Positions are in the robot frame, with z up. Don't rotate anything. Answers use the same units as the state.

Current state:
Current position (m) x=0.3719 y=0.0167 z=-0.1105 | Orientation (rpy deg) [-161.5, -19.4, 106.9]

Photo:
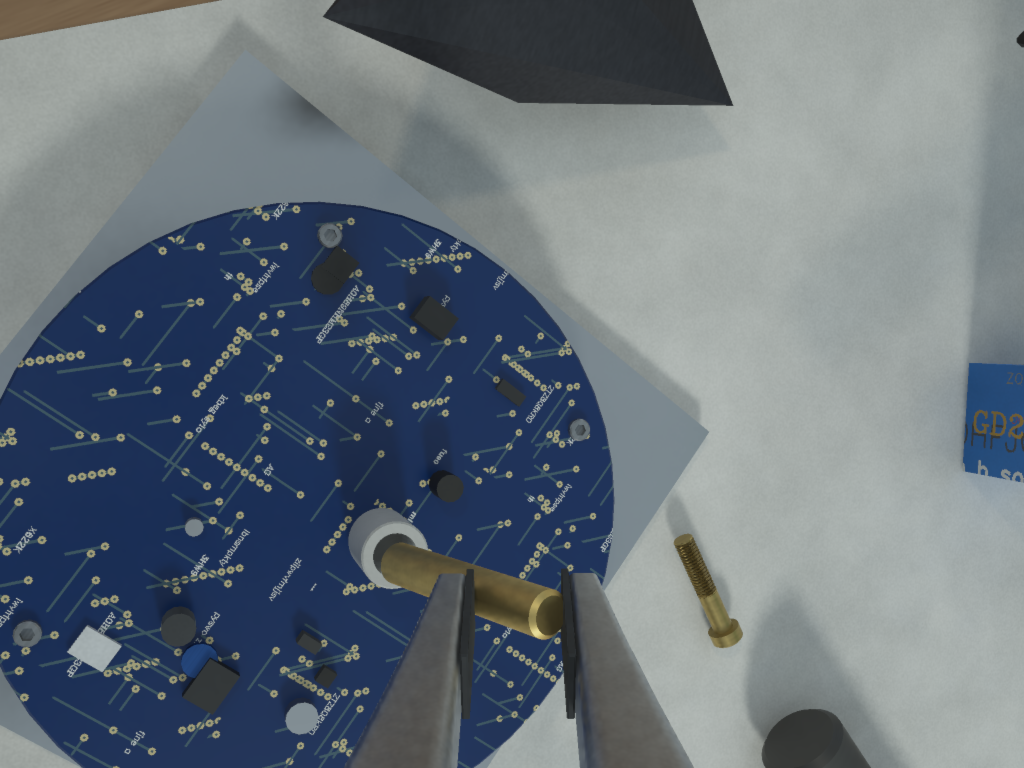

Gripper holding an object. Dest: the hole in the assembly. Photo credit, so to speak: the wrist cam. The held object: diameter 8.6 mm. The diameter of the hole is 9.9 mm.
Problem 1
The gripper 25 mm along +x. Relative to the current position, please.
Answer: x=0.0250 y=0.0000 z=0.0000
